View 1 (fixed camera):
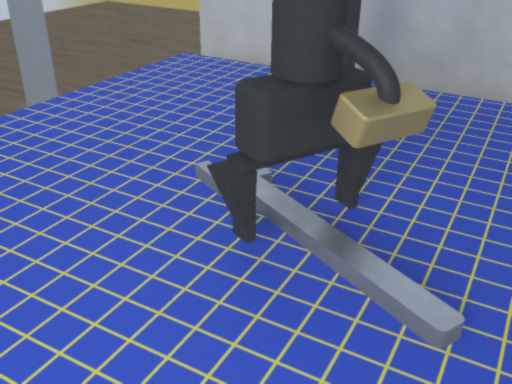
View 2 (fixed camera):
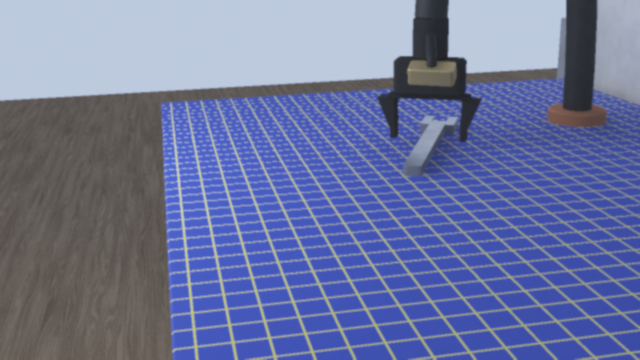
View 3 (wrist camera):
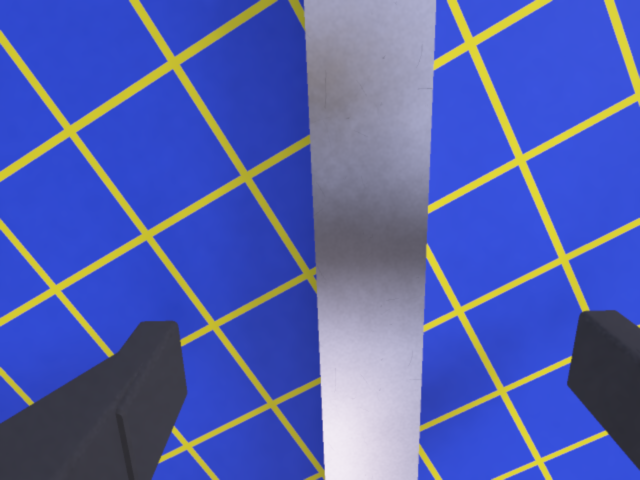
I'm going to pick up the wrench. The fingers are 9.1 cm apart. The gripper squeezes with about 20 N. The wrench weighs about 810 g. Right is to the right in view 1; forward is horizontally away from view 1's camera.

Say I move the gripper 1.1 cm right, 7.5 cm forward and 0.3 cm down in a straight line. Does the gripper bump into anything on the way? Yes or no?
Yes
